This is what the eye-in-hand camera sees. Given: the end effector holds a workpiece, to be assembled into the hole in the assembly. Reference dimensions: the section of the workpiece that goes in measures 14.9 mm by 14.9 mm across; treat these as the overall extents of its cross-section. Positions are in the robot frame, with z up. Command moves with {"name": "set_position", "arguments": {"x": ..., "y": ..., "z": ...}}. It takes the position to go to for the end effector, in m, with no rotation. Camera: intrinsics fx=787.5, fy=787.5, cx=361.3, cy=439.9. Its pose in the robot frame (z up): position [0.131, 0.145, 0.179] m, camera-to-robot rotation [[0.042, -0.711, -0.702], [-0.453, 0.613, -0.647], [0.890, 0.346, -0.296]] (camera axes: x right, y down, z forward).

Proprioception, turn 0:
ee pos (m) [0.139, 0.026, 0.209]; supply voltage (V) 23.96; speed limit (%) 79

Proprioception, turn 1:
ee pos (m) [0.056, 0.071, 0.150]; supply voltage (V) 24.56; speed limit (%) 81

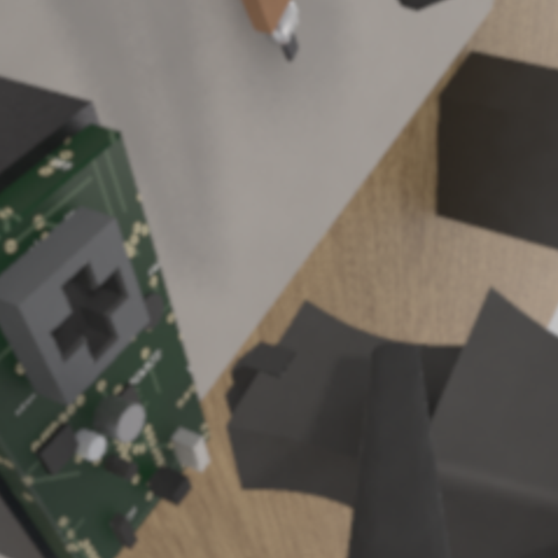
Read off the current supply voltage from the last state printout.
24.56 V
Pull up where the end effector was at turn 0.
[0.139, 0.026, 0.209]
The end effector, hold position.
{"name": "set_position", "arguments": {"x": 0.056, "y": 0.071, "z": 0.150}}
